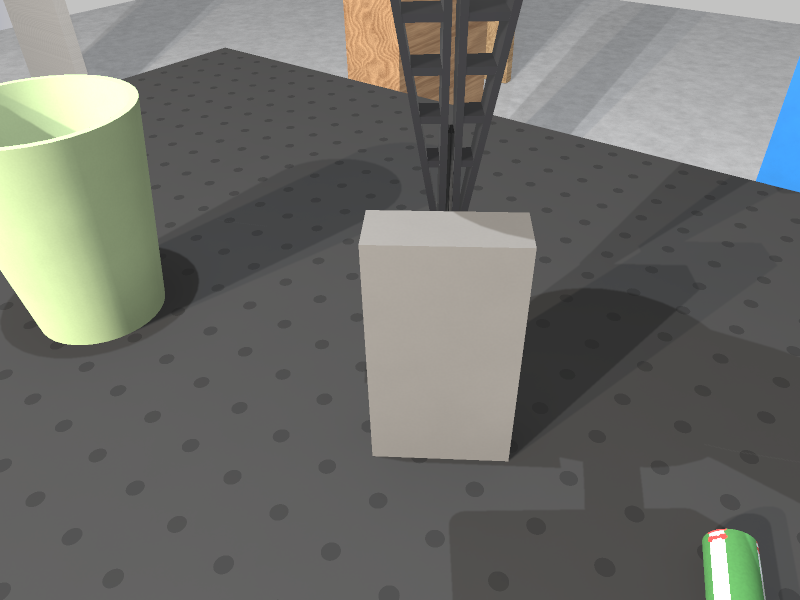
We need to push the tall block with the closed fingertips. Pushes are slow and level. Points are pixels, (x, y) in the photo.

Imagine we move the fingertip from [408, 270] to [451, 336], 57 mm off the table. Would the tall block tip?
Yes
